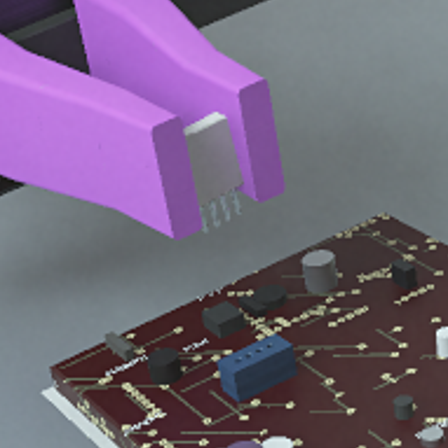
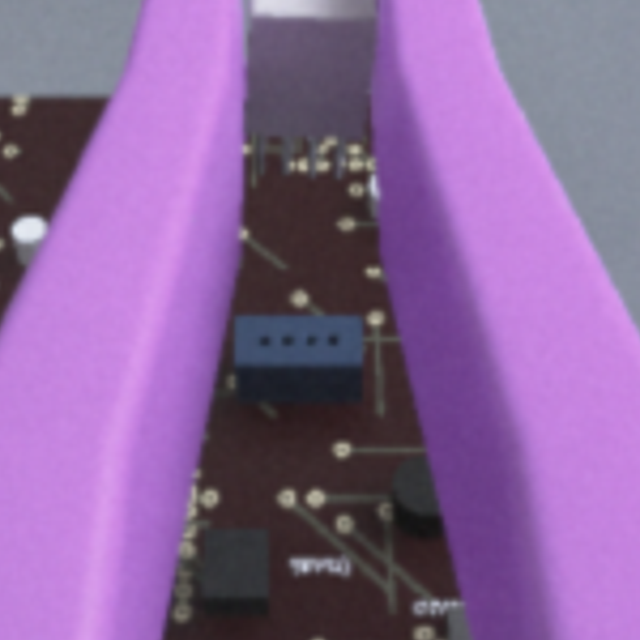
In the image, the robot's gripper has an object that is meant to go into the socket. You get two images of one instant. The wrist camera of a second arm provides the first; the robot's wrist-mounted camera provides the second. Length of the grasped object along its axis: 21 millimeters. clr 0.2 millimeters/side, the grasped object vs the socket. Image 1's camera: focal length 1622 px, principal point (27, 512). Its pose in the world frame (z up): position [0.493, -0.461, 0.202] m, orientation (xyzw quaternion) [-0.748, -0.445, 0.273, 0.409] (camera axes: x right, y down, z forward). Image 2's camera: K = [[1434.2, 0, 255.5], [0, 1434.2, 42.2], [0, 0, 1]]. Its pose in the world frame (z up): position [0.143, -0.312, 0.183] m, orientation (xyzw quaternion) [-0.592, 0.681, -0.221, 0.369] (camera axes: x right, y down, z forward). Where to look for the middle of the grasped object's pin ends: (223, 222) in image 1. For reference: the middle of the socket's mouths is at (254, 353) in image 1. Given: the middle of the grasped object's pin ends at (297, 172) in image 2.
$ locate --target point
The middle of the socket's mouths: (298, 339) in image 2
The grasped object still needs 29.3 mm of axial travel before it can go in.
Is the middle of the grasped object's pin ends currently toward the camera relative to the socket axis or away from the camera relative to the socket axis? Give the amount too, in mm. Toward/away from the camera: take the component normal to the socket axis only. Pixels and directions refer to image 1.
away, 2.4 mm
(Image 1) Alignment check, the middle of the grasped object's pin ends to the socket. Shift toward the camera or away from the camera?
toward
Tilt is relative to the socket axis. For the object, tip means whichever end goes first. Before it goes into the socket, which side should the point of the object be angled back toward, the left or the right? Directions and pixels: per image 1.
It should be angled back toward the left.
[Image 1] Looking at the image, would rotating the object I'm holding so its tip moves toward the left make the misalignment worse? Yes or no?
No
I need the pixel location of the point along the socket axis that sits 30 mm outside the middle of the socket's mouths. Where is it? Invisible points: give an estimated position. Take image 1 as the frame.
(230, 223)
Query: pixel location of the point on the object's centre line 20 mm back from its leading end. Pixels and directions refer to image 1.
(198, 132)
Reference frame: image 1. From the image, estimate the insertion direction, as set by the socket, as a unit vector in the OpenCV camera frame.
[0.24, 0.78, 0.58]
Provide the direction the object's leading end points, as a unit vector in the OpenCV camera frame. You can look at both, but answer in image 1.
[0.31, 0.75, 0.59]
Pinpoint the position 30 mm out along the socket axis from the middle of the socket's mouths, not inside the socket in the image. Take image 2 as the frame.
(296, 148)
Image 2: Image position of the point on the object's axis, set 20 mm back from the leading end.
(314, 13)
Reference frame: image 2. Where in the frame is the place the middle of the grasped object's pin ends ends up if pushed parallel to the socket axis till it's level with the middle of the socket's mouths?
(300, 359)
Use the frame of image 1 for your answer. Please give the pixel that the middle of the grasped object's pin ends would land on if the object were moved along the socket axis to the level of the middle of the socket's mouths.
(247, 348)
